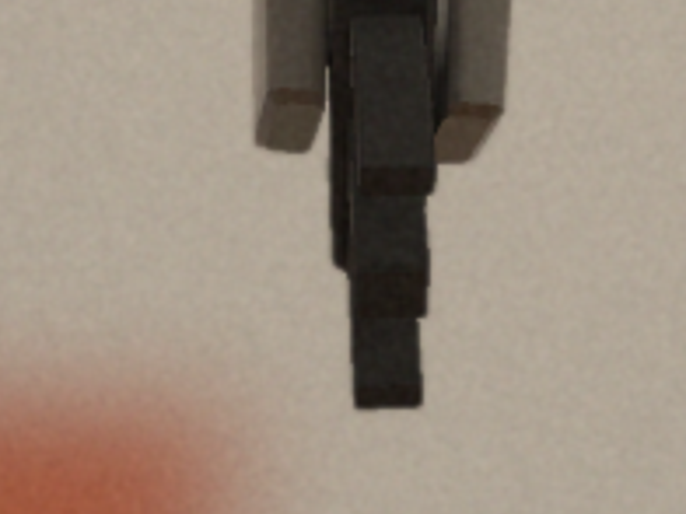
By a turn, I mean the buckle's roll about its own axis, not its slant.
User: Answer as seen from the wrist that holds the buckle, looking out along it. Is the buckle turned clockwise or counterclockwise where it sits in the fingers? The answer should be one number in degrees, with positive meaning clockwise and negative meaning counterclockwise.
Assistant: 7
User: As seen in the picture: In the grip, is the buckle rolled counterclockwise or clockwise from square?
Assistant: Counterclockwise
